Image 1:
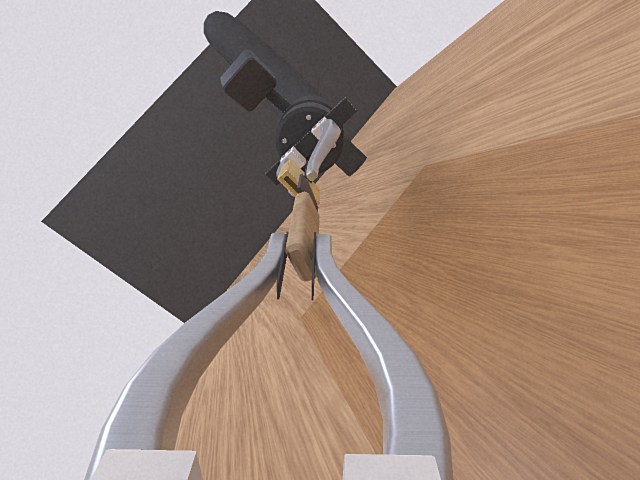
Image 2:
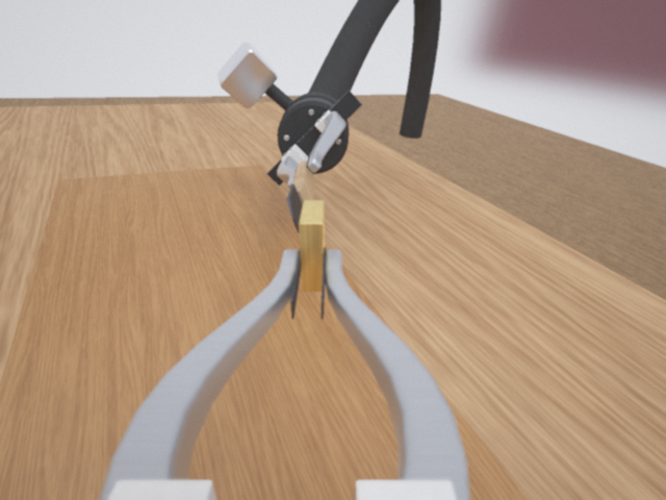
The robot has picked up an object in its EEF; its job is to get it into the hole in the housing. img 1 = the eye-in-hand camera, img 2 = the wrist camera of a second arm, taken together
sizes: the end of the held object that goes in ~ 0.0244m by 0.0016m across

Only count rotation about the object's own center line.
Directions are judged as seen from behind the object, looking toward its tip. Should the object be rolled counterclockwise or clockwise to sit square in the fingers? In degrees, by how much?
24° clockwise

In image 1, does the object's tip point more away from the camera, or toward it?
Away

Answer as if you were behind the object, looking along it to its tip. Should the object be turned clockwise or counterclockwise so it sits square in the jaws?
Clockwise
